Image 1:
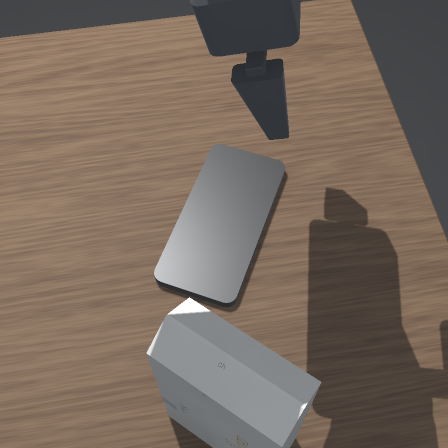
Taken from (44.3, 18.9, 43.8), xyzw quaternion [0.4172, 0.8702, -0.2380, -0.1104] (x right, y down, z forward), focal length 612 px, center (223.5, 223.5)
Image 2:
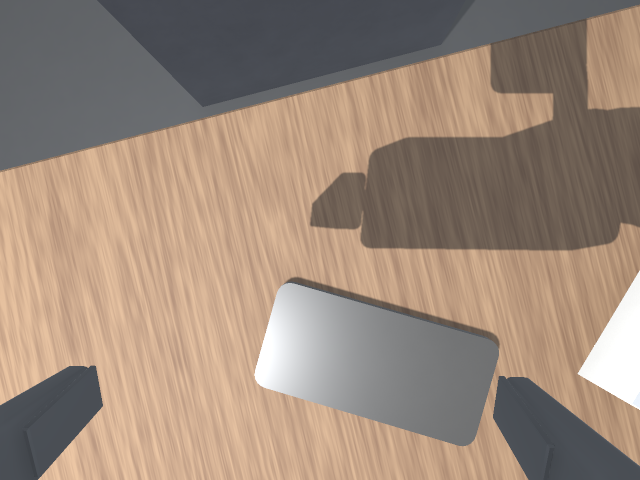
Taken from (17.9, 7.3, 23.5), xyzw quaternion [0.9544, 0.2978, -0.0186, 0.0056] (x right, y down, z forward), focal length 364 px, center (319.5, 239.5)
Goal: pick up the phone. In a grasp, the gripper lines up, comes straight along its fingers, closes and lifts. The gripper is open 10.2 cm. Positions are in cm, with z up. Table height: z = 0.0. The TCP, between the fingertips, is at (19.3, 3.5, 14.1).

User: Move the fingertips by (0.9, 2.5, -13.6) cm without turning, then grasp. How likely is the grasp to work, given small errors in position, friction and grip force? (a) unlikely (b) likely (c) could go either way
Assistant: a

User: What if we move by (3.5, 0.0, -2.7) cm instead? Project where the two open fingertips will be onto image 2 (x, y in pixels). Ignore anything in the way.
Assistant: (235, 413) and (547, 422)

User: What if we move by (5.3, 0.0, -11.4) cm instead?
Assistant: (302, 360) and (484, 364)

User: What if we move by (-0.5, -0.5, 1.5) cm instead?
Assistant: (27, 414) and (491, 429)
